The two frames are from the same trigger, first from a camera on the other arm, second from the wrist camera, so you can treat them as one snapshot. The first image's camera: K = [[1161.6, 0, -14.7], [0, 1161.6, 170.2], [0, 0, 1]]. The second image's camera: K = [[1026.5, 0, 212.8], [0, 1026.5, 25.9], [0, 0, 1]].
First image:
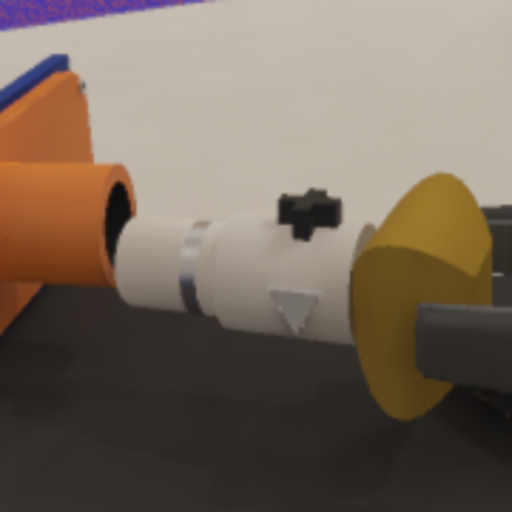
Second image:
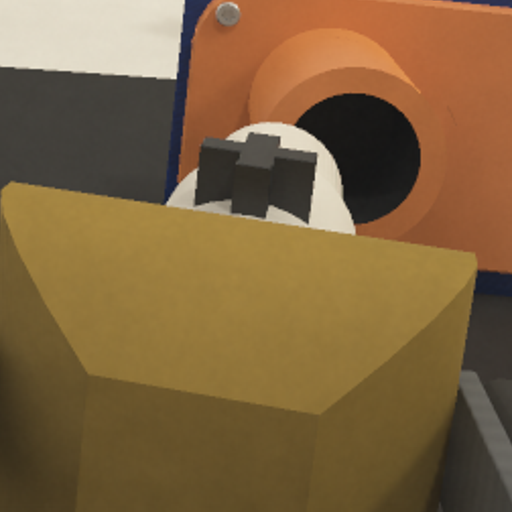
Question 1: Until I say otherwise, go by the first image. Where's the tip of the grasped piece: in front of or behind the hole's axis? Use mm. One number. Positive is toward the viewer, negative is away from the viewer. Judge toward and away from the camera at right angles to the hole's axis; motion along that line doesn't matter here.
+9
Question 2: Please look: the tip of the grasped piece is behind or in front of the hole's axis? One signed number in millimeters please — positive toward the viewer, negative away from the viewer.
+9
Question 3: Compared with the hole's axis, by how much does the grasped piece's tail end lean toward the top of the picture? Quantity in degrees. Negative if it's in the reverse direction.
-3
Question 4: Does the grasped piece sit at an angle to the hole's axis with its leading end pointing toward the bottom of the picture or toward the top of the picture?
up
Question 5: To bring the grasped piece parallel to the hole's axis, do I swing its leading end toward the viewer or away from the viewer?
toward
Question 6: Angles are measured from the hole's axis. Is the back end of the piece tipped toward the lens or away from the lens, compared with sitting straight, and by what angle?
Toward the lens, 8°
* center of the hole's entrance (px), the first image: [118, 225]
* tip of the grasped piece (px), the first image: [134, 260]
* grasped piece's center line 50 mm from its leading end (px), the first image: [379, 285]
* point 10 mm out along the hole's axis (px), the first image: [163, 226]
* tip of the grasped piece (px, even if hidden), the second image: [272, 187]
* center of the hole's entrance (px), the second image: [352, 159]
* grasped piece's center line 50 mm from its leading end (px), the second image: [224, 364]
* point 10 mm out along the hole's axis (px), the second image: [362, 182]
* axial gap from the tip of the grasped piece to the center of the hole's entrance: 7 mm
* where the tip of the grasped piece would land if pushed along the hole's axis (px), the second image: [269, 172]
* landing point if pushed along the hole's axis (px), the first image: [103, 258]
